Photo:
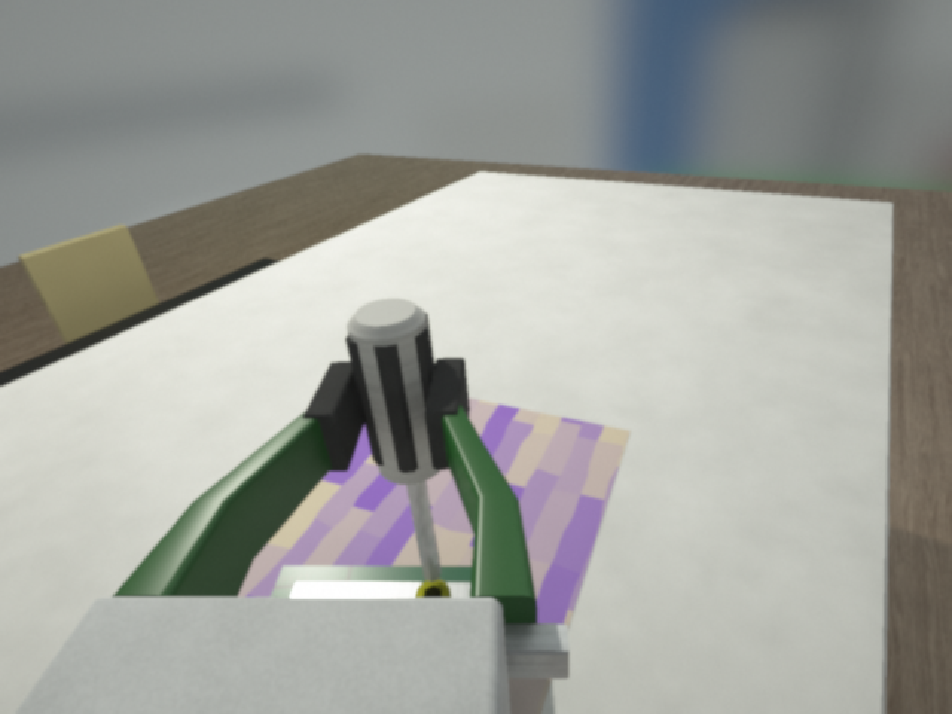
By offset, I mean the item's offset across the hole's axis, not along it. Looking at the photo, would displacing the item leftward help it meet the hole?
Yes
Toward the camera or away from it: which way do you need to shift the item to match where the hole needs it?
Toward
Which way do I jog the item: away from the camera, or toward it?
toward
